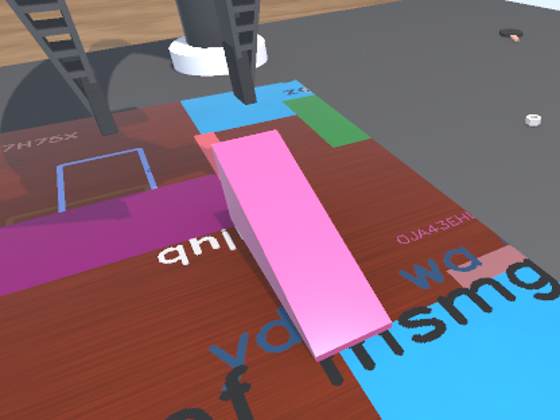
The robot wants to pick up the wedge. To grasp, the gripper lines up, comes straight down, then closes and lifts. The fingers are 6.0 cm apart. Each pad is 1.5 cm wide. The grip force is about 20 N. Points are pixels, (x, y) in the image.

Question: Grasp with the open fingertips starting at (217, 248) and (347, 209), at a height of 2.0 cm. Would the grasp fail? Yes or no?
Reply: No
